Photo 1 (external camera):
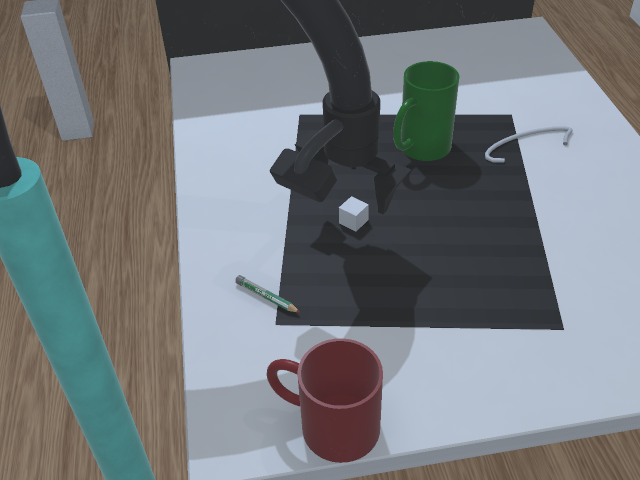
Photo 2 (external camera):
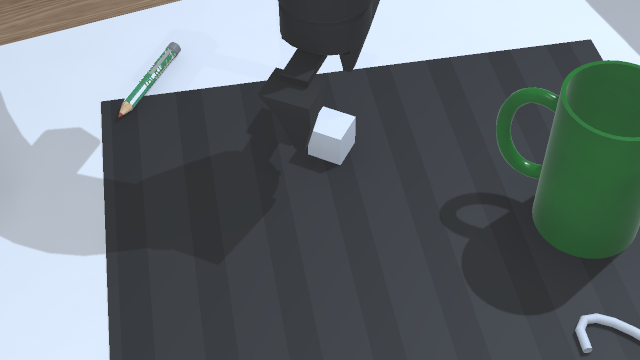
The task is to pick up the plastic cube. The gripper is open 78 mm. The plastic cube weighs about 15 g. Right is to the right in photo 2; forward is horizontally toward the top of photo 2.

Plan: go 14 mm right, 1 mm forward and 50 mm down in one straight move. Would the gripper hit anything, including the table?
Yes.
